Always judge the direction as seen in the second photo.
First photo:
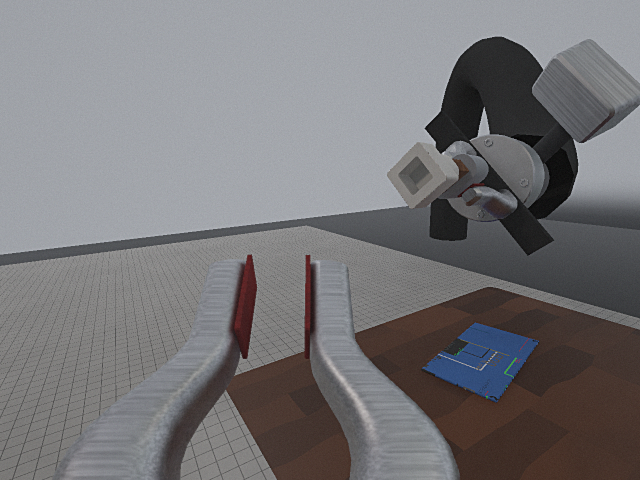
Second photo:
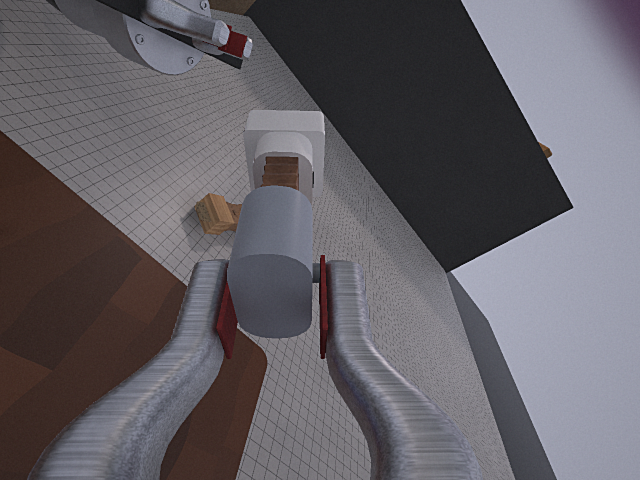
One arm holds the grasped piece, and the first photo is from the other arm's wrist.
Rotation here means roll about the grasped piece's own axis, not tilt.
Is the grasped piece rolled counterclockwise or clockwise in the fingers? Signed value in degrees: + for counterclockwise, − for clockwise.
0.0
